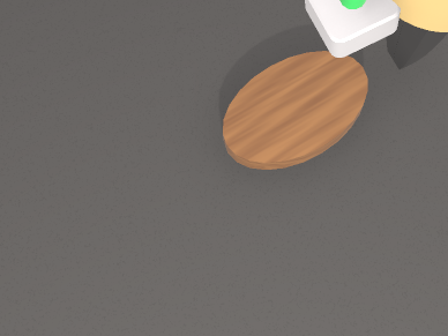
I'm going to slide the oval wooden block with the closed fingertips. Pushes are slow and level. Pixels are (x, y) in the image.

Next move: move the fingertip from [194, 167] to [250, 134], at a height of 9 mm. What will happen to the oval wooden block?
It slides along with almost no turn.
